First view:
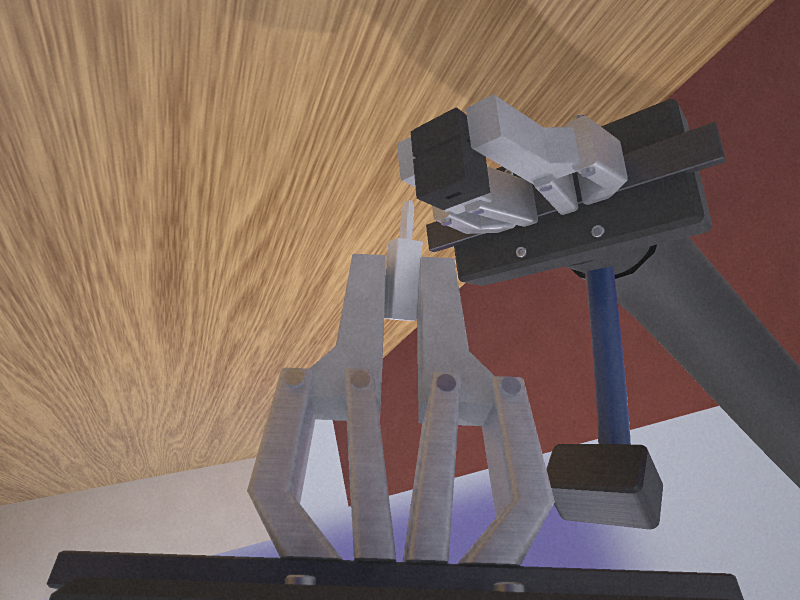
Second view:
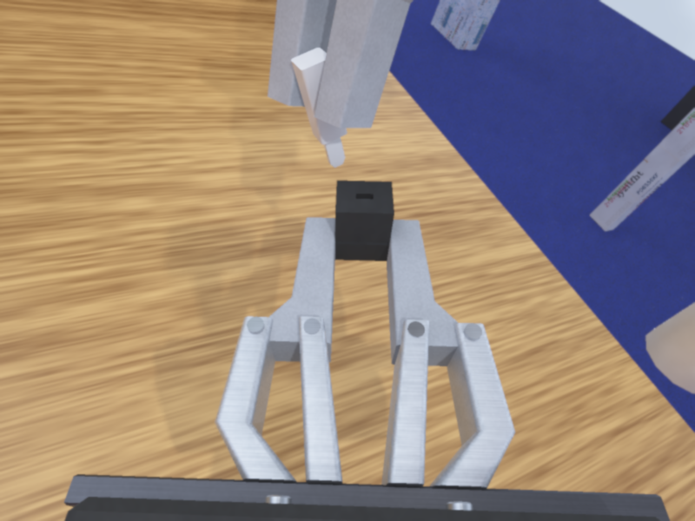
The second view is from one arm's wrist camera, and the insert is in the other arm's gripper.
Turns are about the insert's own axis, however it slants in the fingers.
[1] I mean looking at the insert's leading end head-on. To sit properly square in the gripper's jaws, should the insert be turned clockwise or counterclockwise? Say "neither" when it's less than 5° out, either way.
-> Clockwise
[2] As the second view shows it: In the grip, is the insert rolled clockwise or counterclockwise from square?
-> Clockwise
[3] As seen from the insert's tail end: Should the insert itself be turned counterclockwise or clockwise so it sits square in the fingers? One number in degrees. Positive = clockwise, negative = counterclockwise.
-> -20
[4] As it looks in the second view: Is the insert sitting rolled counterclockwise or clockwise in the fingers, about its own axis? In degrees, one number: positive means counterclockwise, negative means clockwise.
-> -20
